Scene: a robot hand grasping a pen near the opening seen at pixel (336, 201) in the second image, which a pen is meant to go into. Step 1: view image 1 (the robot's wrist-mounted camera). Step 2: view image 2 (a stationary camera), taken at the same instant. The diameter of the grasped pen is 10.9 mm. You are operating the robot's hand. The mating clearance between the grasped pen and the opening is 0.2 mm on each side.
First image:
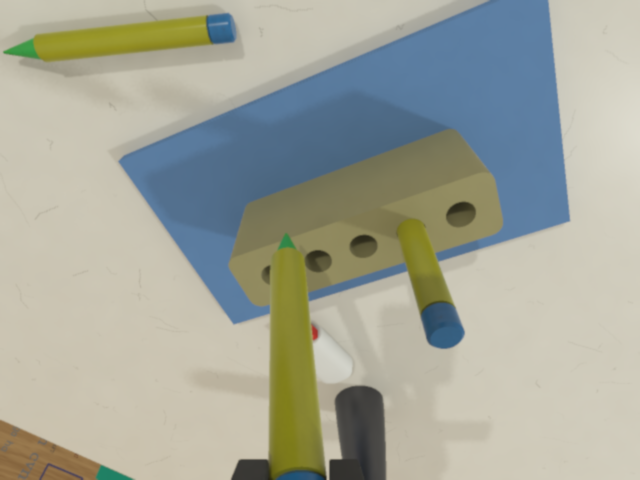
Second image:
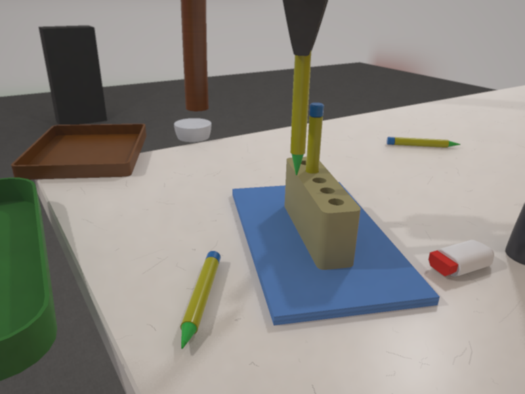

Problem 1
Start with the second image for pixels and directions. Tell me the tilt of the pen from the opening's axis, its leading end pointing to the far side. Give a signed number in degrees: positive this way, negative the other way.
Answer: -5
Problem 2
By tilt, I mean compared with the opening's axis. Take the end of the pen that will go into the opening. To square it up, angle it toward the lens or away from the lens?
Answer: Away from the lens
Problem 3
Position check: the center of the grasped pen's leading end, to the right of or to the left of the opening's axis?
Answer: Left
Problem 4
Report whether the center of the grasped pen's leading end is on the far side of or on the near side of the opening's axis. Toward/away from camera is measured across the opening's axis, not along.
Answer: Far side
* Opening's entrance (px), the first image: (274, 275)
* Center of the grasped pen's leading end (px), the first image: (286, 234)
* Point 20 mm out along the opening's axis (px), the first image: (270, 308)
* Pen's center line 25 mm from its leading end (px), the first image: (288, 277)
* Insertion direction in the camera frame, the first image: [0.00, -0.55, 0.83]
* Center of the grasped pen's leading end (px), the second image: (296, 175)
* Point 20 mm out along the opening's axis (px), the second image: (338, 176)
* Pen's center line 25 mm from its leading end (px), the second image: (298, 141)
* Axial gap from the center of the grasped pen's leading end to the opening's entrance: 15 mm
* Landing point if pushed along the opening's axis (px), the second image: (295, 193)
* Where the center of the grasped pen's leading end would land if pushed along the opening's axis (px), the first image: (288, 212)
